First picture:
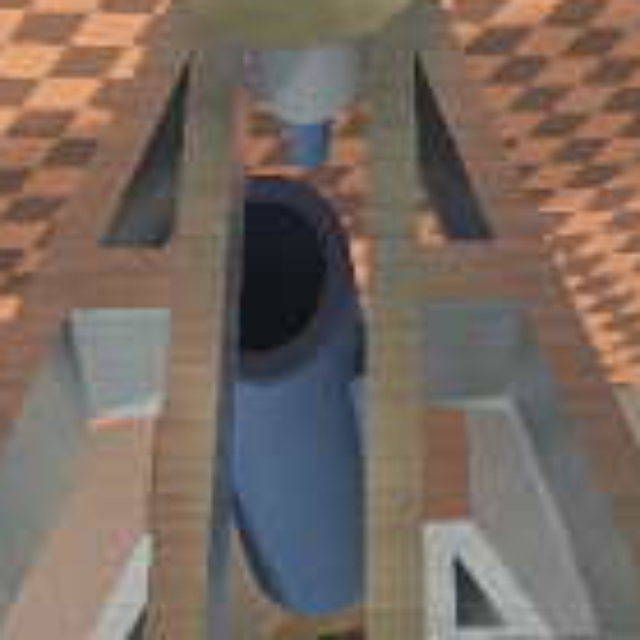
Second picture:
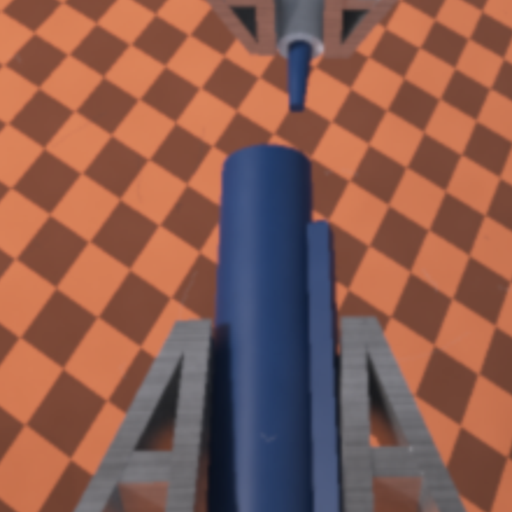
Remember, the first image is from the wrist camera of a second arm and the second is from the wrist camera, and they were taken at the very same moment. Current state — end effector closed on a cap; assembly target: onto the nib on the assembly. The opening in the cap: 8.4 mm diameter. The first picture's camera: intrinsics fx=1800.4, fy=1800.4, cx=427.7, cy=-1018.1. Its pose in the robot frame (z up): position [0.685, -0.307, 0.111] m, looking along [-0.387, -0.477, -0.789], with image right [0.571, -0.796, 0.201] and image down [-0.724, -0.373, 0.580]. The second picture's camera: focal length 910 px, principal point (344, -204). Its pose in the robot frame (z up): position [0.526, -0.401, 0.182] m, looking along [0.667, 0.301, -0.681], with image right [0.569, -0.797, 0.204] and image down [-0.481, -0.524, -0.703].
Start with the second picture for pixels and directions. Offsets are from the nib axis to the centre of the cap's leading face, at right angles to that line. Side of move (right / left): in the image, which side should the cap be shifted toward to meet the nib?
Right
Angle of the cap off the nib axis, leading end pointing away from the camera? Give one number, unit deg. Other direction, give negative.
-3
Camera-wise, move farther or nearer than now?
Farther
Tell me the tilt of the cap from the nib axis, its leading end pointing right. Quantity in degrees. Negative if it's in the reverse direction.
-4
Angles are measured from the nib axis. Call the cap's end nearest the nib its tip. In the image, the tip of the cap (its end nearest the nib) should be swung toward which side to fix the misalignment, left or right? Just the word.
right
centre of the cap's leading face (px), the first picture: (259, 274)
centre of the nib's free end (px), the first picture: (310, 151)
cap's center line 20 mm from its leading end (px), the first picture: (290, 398)
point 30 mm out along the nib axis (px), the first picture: (317, 376)
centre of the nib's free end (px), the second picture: (296, 108)
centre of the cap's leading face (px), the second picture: (267, 165)
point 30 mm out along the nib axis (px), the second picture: (281, 343)
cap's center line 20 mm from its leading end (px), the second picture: (265, 335)
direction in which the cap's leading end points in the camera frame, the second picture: [-0.05, -0.66, 0.75]
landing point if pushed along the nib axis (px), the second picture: (272, 97)
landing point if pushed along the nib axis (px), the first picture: (255, 193)
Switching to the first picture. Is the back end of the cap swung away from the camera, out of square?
Yes
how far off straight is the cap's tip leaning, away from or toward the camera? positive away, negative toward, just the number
-2°
